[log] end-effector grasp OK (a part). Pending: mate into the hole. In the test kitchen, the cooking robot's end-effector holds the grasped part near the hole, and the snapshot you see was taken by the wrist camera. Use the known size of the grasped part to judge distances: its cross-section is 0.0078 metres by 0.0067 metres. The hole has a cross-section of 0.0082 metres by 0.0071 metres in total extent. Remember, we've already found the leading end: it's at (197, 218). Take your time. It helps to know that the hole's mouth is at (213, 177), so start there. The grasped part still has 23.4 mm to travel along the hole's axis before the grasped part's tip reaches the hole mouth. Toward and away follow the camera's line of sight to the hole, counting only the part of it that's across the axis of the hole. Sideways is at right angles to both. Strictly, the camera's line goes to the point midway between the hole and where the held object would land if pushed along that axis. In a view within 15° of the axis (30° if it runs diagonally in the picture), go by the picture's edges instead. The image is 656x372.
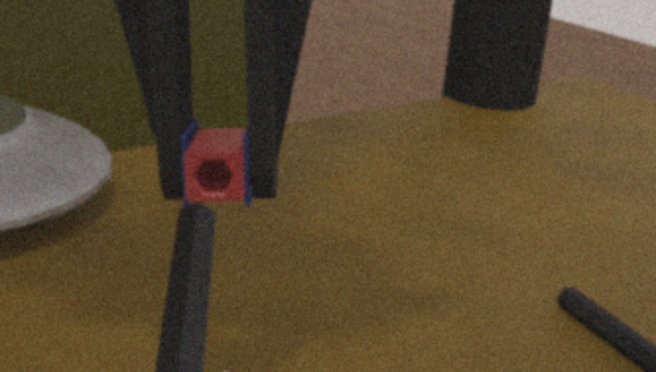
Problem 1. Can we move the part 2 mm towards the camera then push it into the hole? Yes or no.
No. Tilt the part's tail end 7.8 deg left and 9.5 deg towards the camera, pivoting on its leading end. Twist it 23.1 deg clockwise, as seen from its tail end. Then make that move, and guide it straight in.

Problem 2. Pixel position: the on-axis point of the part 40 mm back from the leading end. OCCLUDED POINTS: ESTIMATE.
(182, 348)

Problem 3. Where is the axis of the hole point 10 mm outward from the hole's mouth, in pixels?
(207, 190)

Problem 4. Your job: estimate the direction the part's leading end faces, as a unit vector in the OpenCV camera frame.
[-0.07, -0.47, 0.88]

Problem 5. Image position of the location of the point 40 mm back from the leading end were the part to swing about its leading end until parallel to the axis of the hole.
(162, 300)

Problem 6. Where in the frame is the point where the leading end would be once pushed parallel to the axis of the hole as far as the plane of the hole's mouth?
(211, 184)

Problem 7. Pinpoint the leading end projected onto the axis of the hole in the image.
(199, 210)
